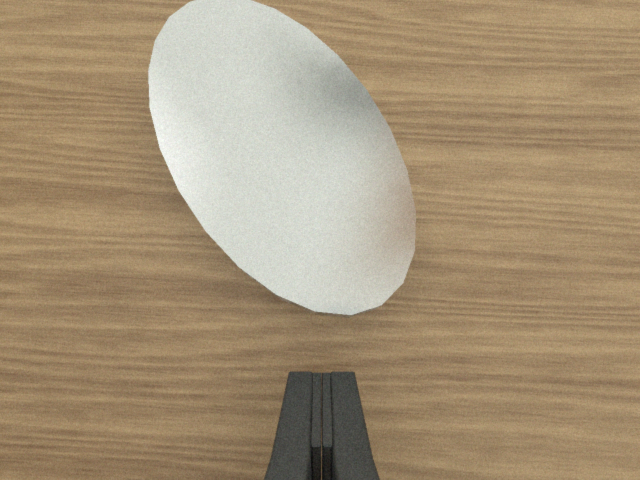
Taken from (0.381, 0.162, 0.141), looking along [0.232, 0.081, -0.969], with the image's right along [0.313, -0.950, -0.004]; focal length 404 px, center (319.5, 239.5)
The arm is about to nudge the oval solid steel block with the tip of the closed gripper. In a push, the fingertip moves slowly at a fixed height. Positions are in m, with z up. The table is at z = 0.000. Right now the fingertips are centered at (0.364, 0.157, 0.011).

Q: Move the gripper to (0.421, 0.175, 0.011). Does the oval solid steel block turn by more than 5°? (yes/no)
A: yes

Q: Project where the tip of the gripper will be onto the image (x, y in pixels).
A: (323, 212)

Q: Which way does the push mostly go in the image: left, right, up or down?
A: up

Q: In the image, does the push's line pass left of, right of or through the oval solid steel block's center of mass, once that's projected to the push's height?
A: Right of it
